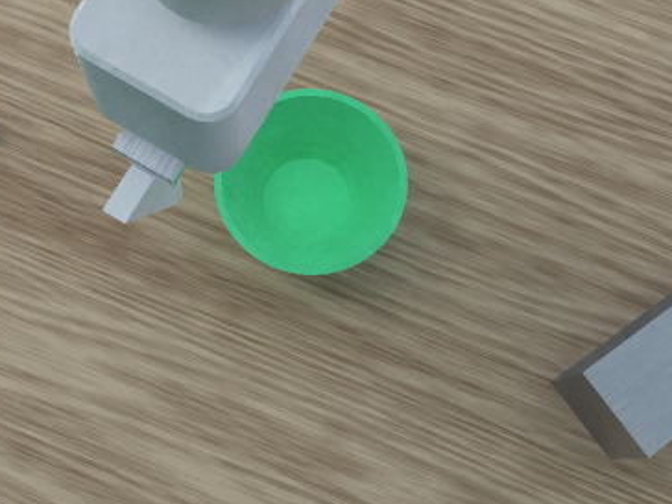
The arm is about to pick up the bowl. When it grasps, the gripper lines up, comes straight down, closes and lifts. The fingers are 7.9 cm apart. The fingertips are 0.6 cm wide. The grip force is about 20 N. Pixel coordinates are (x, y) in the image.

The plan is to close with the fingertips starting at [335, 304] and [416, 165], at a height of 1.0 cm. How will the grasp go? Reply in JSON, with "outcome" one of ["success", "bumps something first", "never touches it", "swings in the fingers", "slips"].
{"outcome": "slips"}
